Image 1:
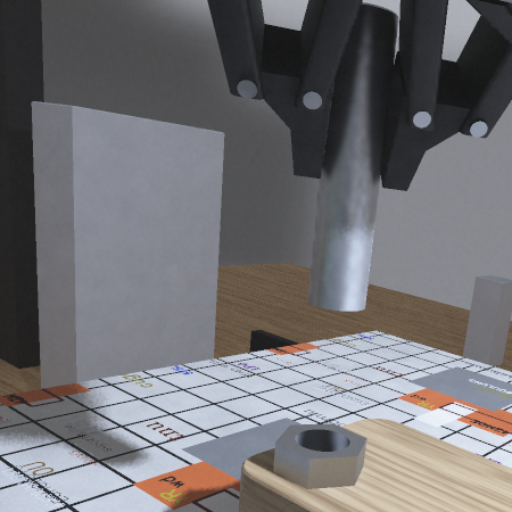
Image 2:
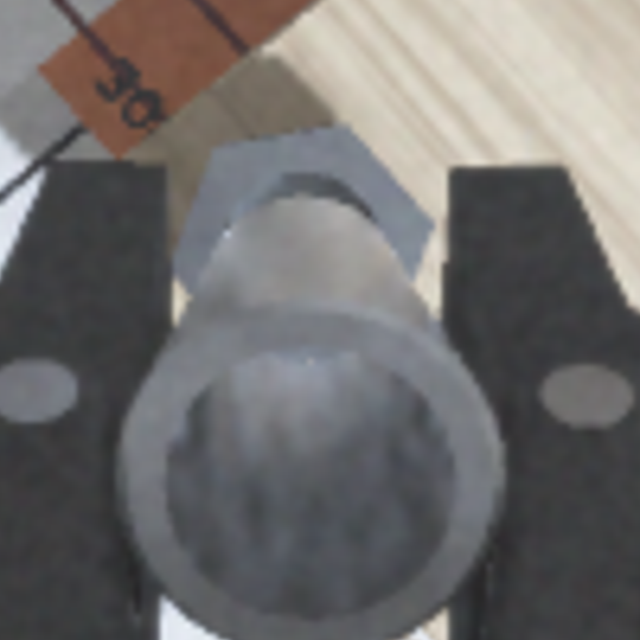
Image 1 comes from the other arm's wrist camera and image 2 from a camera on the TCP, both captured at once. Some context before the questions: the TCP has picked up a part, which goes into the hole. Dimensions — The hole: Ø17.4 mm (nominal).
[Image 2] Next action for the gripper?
It's lined up and straight, so push it straight in.
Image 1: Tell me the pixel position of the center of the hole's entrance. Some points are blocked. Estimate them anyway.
(322, 440)
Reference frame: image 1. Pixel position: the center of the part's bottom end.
(336, 304)
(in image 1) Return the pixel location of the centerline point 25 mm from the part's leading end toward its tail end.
(345, 219)
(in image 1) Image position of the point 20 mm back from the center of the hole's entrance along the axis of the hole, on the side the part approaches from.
(328, 381)
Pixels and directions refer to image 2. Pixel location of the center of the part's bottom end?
(303, 292)
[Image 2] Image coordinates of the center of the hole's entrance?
(302, 248)
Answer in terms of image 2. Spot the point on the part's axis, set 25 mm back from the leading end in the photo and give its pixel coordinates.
(304, 329)
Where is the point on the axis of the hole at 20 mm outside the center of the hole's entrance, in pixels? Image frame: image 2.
(302, 265)
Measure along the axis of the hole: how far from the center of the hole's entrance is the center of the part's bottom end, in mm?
44.3 mm
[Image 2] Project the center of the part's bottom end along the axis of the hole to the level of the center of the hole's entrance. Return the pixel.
(301, 249)
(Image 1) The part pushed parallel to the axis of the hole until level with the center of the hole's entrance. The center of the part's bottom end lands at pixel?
(322, 440)
